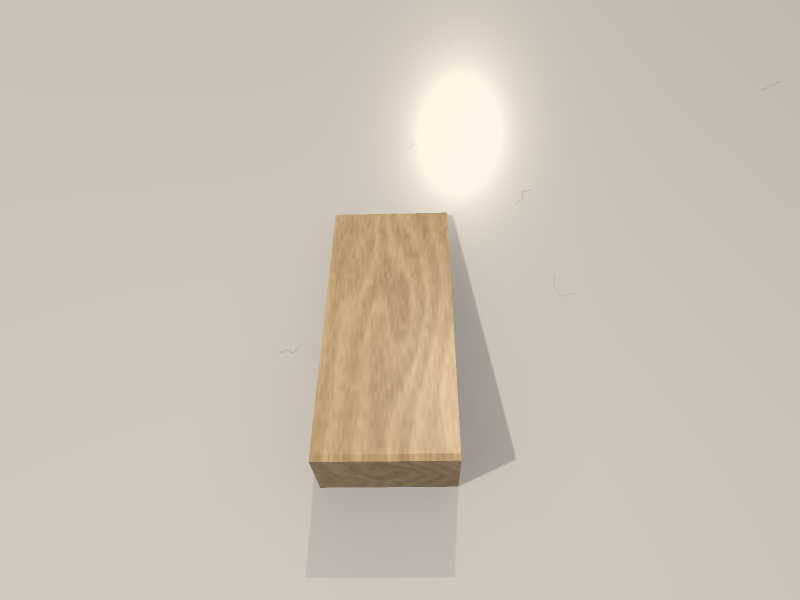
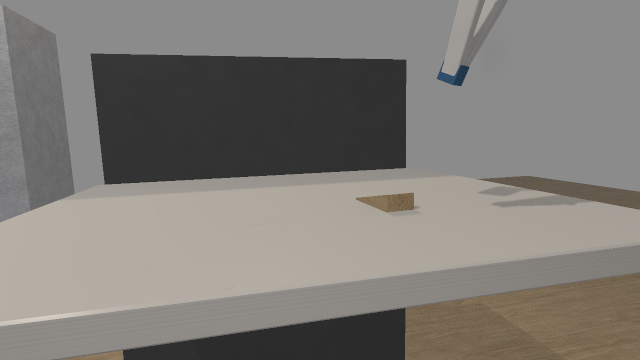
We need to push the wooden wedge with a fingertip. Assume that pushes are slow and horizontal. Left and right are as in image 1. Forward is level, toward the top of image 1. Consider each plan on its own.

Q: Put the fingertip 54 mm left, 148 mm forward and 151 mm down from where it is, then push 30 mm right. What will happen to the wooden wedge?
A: It slides, and turns clockwise by about 25° (seen from above).

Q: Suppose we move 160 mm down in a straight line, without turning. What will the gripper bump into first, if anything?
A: The table

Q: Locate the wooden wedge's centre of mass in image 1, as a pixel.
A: (389, 361)

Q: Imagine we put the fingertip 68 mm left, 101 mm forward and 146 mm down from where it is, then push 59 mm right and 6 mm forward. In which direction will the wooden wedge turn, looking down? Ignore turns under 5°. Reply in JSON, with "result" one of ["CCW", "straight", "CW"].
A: {"result": "CCW"}

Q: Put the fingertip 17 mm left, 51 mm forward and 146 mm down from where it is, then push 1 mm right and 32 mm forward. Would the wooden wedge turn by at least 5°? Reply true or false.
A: false

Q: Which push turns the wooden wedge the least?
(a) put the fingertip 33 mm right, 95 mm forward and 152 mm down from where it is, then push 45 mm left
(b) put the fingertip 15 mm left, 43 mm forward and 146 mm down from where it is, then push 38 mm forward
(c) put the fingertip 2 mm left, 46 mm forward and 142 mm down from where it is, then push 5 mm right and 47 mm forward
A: (b)

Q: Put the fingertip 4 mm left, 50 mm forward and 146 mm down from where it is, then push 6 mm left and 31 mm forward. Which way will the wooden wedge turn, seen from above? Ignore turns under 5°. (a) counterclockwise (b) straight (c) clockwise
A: b

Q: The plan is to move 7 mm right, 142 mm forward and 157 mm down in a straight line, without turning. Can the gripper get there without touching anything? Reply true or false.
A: false

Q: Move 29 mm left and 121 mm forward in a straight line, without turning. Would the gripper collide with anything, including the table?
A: No

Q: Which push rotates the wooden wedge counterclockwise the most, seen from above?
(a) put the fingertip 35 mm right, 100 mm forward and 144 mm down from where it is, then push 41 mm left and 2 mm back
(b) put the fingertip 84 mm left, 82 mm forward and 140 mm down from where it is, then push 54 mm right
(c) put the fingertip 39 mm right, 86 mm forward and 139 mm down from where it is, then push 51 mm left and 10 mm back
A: (b)

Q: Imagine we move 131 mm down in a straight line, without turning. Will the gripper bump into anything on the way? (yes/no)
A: no
